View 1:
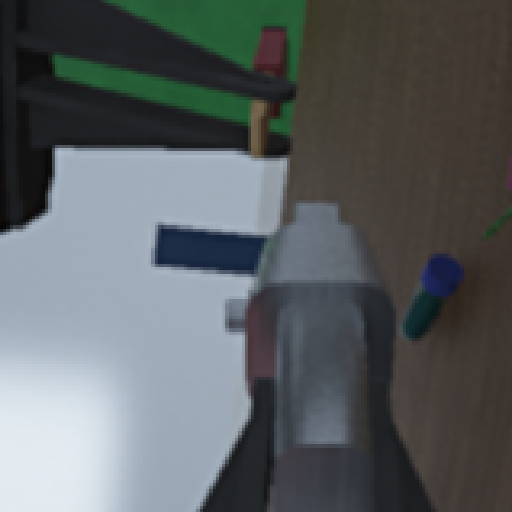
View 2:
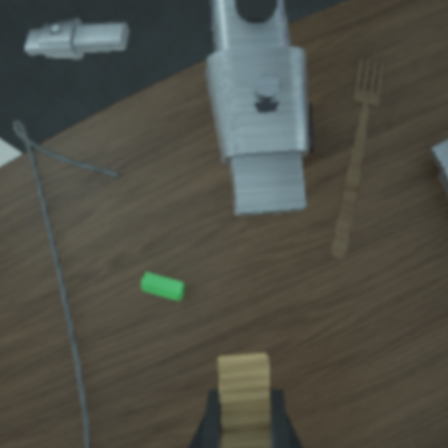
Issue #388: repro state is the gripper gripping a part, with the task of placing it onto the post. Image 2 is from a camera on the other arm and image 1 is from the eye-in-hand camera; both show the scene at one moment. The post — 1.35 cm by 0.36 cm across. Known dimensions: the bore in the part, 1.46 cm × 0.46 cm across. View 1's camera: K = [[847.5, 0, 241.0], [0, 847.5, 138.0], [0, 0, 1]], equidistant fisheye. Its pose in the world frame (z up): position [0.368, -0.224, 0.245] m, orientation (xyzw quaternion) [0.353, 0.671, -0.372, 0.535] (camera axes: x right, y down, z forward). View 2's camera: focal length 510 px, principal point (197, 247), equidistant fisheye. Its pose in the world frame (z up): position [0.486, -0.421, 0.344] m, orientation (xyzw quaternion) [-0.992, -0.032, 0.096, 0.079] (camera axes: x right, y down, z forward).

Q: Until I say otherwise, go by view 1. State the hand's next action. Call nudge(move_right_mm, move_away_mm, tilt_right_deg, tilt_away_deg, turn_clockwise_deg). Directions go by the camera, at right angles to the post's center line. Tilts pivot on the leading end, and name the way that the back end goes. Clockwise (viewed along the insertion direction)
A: nudge(-17.9, -10.0, -1, 2, 0)
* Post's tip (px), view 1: (257, 137)
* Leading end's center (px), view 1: (316, 242)
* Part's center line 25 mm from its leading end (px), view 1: (318, 294)
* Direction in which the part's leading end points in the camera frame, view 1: [0.07, -0.33, 0.94]
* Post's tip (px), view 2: (243, 354)
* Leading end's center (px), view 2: (270, 212)
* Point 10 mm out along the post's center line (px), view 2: (241, 318)
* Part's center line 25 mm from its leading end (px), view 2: (262, 131)
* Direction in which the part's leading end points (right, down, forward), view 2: [0.08, 1.00, -0.01]
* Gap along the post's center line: 38.9 mm
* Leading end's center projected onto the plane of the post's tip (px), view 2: (275, 340)
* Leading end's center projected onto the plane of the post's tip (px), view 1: (318, 177)

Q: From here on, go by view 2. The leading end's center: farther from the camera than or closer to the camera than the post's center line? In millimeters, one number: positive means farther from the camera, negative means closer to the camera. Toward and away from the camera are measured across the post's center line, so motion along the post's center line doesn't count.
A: 18.2
